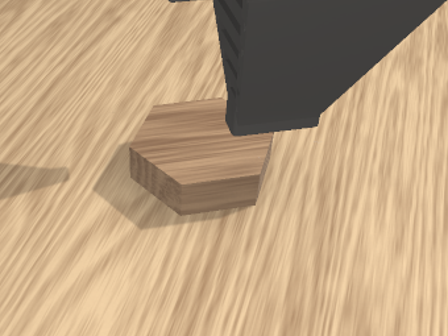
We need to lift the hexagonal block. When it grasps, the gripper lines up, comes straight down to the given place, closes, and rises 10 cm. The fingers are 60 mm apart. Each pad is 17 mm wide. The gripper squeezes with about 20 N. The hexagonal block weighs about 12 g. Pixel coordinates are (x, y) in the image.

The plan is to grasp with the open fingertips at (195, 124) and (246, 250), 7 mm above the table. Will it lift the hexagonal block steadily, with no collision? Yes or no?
No
